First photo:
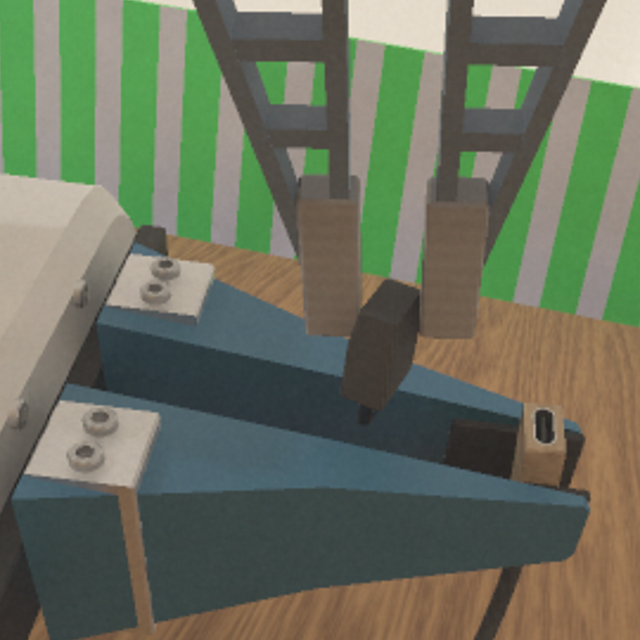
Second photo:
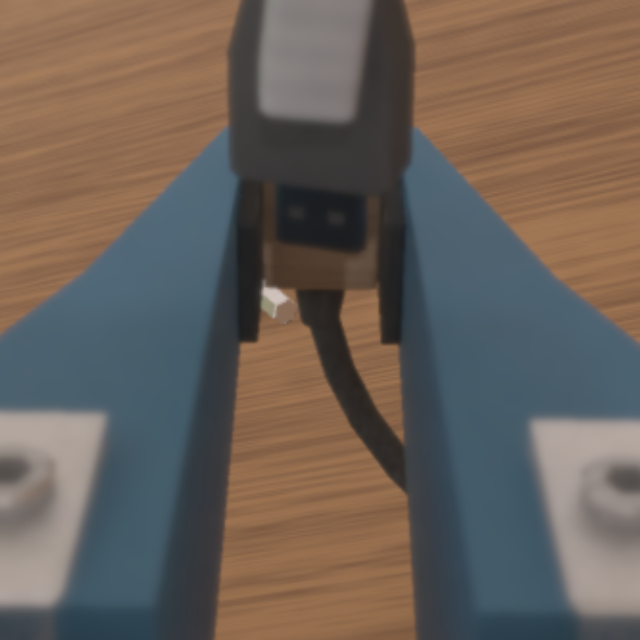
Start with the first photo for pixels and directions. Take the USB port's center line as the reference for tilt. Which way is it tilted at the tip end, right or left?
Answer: left
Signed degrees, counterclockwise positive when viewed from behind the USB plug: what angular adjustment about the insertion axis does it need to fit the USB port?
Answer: +18
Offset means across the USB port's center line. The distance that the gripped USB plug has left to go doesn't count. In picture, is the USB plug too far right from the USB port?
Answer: No
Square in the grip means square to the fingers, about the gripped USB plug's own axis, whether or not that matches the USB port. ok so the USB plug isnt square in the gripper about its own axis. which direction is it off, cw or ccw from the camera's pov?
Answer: cw
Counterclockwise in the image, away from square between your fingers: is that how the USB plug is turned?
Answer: No
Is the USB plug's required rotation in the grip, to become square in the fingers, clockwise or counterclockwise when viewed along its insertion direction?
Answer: Counterclockwise
